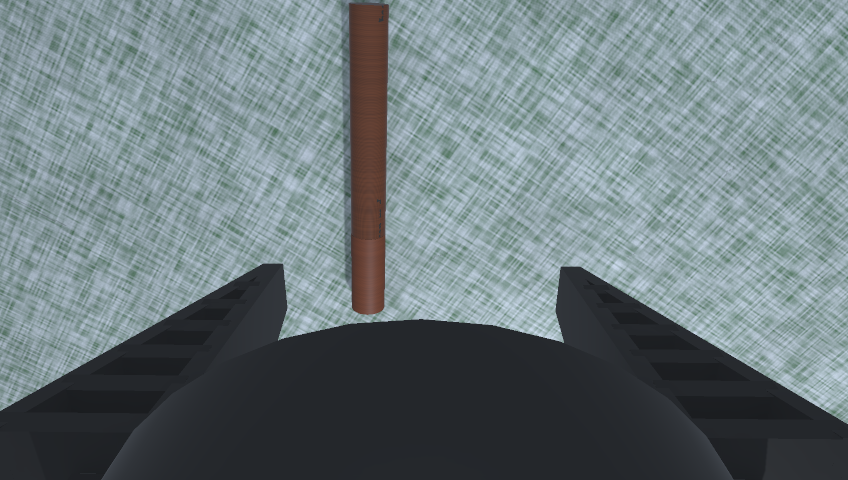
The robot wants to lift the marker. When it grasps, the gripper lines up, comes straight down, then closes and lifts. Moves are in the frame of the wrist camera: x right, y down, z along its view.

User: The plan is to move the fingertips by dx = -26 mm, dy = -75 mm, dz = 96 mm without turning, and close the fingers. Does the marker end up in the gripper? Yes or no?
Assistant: No

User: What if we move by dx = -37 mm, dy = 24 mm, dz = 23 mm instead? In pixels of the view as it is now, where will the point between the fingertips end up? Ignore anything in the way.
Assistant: [283, 370]

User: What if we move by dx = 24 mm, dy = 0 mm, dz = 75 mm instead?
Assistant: [488, 270]

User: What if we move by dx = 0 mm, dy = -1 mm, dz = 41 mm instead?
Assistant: [422, 274]

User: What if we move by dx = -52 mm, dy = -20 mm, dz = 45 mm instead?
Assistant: [253, 210]
